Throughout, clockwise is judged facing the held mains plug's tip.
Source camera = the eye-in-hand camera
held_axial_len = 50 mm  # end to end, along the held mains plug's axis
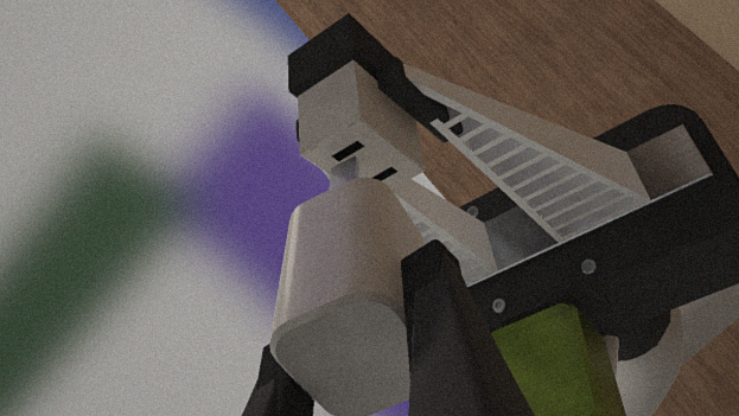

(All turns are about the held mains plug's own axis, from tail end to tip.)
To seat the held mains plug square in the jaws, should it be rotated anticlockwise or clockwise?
clockwise
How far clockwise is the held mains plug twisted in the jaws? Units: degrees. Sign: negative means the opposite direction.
-10
